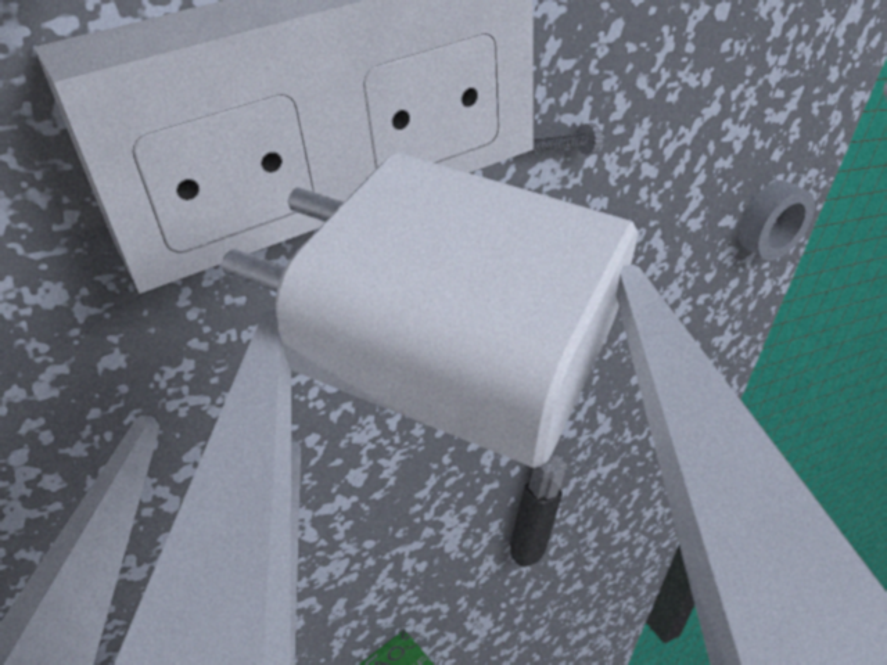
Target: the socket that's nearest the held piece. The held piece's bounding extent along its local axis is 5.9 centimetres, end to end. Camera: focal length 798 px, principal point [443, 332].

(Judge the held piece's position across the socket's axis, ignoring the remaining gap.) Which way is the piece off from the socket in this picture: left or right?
left

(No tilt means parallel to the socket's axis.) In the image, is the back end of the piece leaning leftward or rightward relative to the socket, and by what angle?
Rightward, 34°

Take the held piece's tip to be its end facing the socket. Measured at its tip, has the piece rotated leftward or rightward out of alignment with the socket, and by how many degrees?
Leftward, 34°

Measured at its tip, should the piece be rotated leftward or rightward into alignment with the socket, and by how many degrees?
Rightward, 34°

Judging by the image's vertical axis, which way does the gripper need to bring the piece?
Down

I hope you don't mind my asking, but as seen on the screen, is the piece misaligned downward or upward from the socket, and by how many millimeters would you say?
Upward, 9.9 mm
